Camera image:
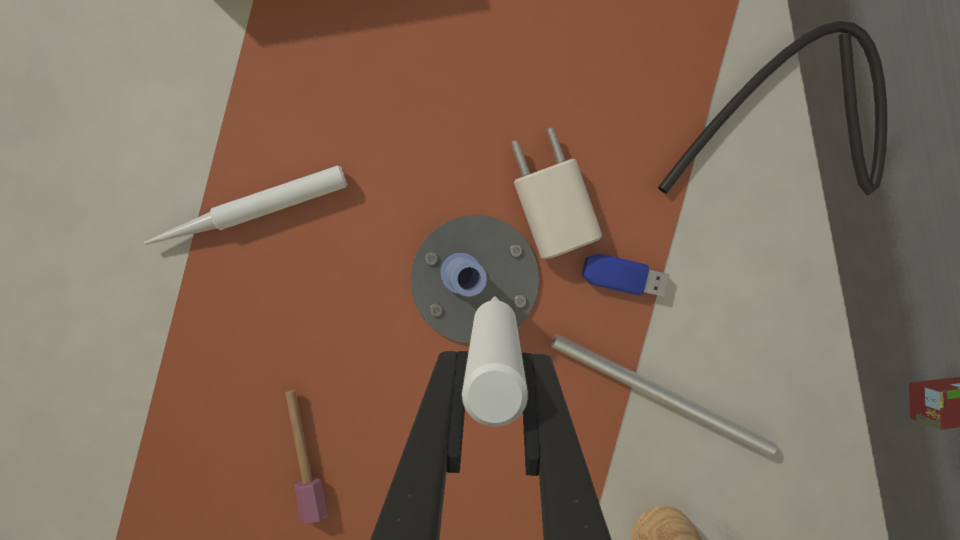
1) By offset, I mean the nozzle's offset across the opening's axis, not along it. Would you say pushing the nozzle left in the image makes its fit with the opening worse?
Yes
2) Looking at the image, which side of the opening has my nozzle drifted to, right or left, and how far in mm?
Left, 2.0 mm
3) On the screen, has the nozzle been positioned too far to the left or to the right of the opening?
It has been positioned too far to the left.
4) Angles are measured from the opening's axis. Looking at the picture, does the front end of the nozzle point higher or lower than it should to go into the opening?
higher
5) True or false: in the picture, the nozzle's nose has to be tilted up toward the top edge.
False
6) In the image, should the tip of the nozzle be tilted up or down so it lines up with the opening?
down
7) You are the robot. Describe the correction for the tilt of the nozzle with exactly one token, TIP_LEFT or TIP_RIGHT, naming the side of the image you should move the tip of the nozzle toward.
TIP_LEFT
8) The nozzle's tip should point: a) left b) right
a
